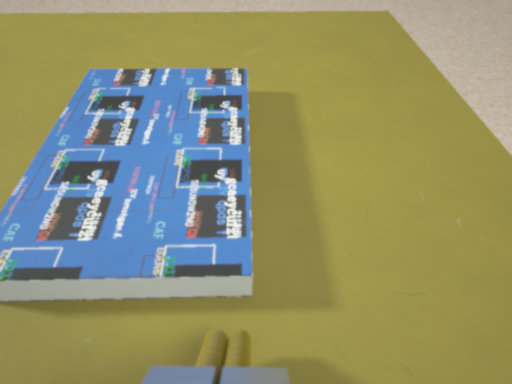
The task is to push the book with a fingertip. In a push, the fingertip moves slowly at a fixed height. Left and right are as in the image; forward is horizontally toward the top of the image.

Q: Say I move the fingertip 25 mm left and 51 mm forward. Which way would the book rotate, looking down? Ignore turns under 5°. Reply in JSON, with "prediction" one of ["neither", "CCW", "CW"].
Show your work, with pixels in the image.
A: The push goes from [228, 350] to [185, 245].
In the image, it goes mostly up.
The center of mass is at [150, 154].
The push's line passes through the center of mass.
Pushing up, through the center of mass, slides it with almost no turn.
Answer: {"prediction": "neither"}
